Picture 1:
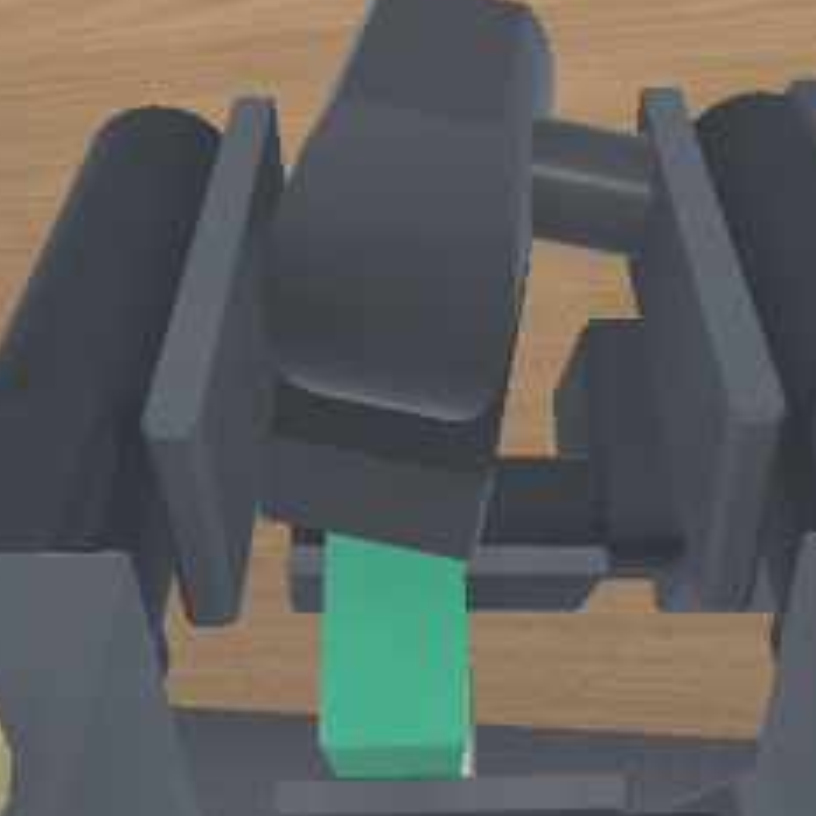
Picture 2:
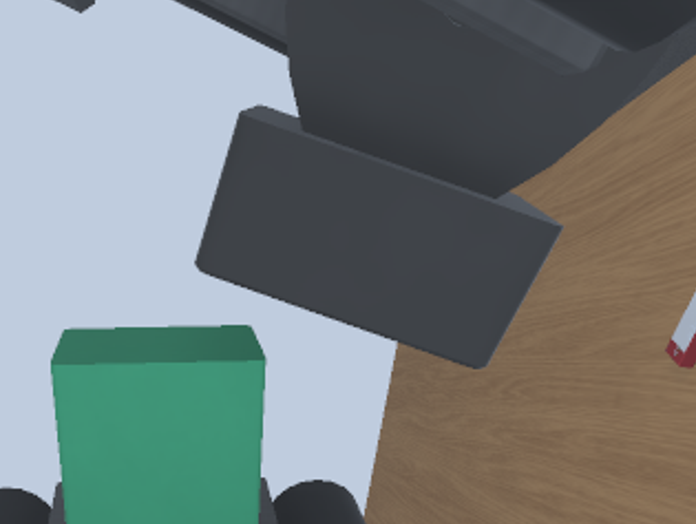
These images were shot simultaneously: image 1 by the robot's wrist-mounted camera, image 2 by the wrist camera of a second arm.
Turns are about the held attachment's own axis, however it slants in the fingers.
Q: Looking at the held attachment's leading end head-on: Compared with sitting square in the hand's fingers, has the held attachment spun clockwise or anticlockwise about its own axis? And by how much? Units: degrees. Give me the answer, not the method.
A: 11 degrees anticlockwise
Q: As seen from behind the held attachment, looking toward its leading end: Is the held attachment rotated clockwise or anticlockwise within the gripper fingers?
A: clockwise
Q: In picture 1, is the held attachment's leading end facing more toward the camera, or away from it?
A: away
